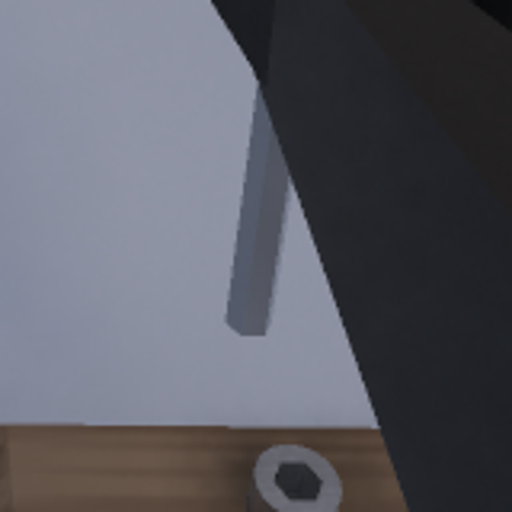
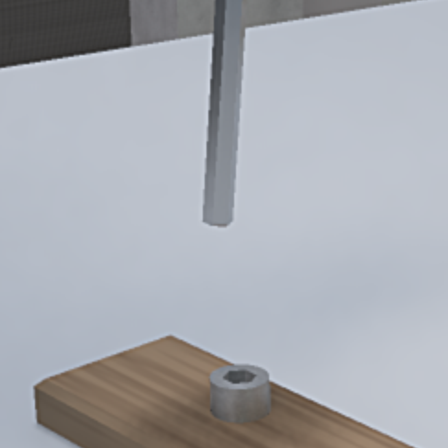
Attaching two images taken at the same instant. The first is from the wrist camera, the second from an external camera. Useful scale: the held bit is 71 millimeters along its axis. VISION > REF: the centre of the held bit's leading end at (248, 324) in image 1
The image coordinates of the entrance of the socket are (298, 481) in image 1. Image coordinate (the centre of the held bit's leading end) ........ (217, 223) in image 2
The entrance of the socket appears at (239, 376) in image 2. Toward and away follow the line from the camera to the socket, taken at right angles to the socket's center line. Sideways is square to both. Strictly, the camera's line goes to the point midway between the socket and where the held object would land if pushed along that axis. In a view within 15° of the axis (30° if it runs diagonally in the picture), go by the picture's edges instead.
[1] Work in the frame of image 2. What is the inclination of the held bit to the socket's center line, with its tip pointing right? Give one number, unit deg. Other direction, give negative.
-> -5
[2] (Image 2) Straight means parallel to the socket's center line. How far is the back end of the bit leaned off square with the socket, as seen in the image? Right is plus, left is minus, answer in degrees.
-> 5°
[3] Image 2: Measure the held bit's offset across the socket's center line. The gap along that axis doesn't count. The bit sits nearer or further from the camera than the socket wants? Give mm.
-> Further, 8.8 mm.
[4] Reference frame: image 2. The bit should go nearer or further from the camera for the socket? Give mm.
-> Nearer, 8.8 mm.
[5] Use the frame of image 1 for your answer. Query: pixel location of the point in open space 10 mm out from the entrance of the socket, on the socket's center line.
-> (314, 427)
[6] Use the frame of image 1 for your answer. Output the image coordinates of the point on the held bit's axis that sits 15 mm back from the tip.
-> (264, 212)
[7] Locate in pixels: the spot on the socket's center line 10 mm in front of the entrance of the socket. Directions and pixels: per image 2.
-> (237, 319)
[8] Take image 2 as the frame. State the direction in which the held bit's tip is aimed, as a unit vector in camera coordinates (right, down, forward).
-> [-0.07, 0.93, 0.37]
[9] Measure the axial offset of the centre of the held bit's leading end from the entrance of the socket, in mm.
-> 23.0
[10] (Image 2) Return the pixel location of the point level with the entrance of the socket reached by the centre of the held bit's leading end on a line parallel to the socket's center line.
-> (221, 354)
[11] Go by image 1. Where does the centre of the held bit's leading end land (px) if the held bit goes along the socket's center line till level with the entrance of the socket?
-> (216, 453)
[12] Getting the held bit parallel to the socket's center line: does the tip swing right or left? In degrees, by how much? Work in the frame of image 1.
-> 4° left
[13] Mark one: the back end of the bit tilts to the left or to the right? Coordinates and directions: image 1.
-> left
